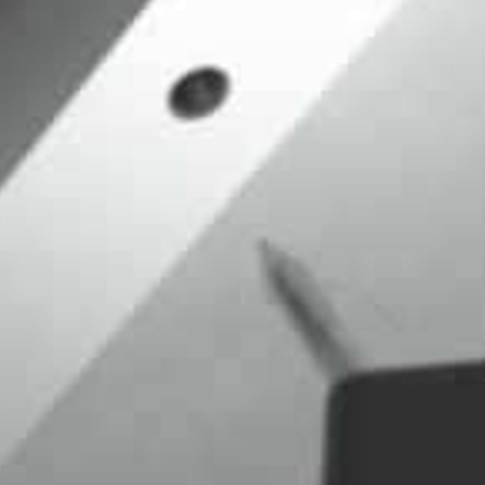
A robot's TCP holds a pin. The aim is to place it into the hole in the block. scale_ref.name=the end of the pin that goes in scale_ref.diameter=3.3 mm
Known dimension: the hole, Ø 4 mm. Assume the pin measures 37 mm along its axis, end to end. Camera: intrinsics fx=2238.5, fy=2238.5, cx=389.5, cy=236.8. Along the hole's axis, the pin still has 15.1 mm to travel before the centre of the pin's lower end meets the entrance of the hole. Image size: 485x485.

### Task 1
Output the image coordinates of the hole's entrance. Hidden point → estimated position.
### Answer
[199, 93]
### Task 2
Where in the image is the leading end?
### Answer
[261, 241]
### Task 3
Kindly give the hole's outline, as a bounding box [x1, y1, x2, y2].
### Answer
[172, 70, 225, 116]
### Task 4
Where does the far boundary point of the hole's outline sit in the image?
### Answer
[209, 110]
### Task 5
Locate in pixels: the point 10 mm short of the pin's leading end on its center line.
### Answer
[317, 326]
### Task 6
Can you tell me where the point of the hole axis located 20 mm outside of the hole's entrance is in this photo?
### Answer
[313, 285]
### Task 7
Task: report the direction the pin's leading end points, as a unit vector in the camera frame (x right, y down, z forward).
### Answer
[-0.39, -0.52, 0.76]
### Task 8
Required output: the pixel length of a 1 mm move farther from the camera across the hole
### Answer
10.3
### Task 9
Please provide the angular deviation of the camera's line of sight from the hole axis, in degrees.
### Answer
45 degrees
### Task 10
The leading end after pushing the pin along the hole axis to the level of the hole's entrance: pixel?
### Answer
[178, 99]
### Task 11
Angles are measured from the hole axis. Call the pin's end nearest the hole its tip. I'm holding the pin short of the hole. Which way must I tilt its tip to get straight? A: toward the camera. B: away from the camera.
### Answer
A
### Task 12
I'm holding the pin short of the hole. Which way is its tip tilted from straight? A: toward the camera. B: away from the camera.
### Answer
B
